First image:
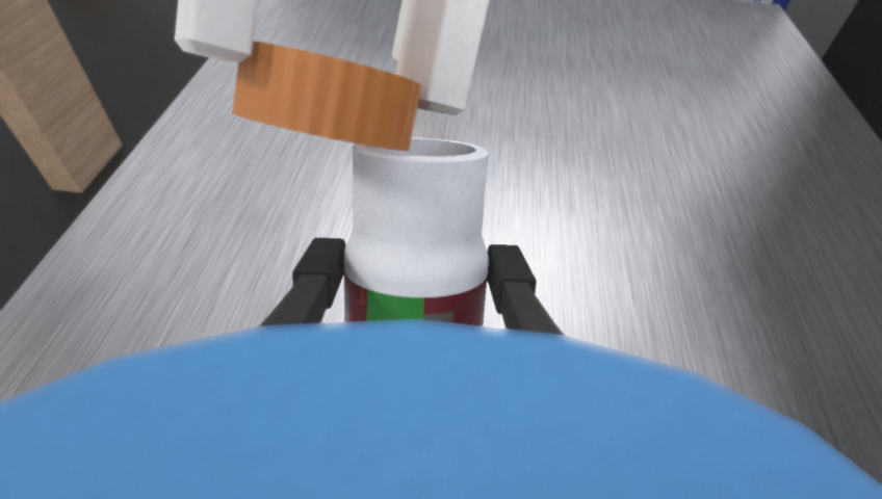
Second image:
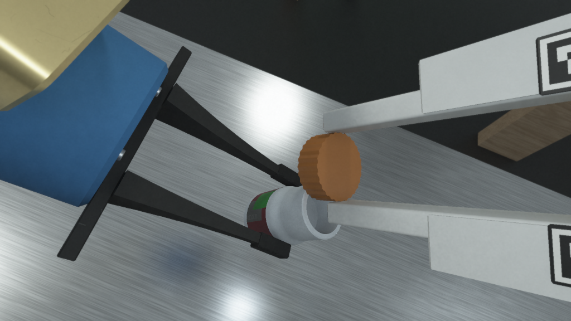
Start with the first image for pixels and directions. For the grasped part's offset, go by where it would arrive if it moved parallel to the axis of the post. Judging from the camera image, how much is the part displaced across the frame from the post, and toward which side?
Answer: 21.9 mm toward the left
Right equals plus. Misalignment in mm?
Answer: -21.9 mm
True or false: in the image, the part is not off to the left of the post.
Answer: False
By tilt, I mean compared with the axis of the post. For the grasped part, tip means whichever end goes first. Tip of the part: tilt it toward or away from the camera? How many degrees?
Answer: Away, 5.2°
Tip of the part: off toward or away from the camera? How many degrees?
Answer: Toward, 5.2°
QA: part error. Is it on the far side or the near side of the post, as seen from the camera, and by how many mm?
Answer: Near side, 9.2 mm
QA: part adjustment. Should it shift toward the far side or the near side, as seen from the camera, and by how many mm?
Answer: Far side, 9.2 mm
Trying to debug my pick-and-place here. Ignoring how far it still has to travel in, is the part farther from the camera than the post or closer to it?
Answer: Closer
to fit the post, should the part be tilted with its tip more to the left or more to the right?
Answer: right
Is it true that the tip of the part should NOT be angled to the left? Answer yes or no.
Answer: yes
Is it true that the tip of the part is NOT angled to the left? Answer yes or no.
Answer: no
